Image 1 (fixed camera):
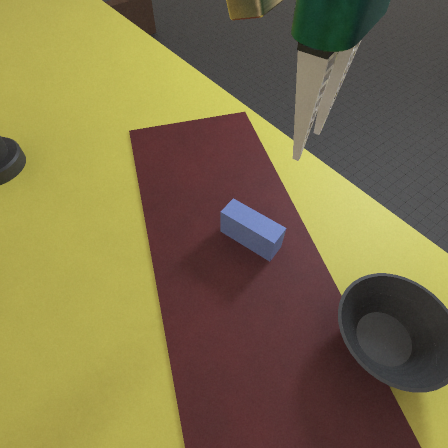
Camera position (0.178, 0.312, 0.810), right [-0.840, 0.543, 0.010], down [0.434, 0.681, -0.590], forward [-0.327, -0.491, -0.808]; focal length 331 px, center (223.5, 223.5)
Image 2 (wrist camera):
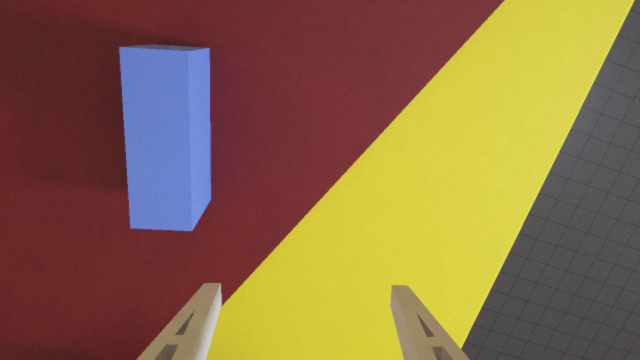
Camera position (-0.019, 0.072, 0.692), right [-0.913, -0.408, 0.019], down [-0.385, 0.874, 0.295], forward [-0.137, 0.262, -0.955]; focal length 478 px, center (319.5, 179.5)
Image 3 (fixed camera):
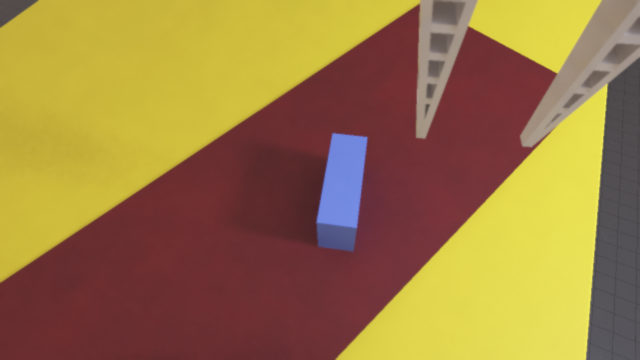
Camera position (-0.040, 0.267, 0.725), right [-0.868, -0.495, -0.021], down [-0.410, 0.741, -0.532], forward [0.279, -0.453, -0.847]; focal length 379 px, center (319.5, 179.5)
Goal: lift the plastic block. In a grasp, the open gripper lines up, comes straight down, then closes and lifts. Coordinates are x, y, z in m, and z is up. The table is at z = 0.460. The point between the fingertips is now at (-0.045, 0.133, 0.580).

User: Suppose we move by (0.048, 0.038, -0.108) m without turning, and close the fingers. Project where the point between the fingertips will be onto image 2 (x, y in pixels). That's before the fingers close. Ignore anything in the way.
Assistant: (186, 206)

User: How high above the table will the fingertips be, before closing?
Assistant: 0.012 m

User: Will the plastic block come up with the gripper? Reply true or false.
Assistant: true
